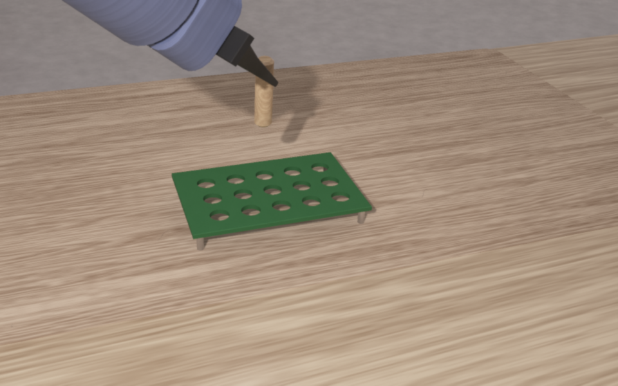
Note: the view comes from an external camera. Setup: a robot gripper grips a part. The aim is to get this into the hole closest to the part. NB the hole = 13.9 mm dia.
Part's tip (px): [263, 124]
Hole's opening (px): [264, 174]
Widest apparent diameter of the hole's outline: 18 px
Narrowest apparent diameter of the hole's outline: 9 px
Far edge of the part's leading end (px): [263, 120]
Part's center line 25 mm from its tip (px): [263, 94]
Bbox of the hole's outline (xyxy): [255, 170, 273, 179]
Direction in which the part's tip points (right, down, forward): [-0.06, 0.80, 0.60]
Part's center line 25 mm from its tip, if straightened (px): [262, 92]
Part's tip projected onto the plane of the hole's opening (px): [263, 175]
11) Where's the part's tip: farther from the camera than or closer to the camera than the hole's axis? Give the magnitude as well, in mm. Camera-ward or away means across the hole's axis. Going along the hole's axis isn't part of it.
1 mm closer
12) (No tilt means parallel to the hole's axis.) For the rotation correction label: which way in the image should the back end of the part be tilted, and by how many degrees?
Left, 2°
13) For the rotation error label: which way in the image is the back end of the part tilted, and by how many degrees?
Right, 2°
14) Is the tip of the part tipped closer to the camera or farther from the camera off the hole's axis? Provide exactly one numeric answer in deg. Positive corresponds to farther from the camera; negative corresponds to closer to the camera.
5
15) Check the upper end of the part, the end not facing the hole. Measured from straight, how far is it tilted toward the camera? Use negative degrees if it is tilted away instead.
5°
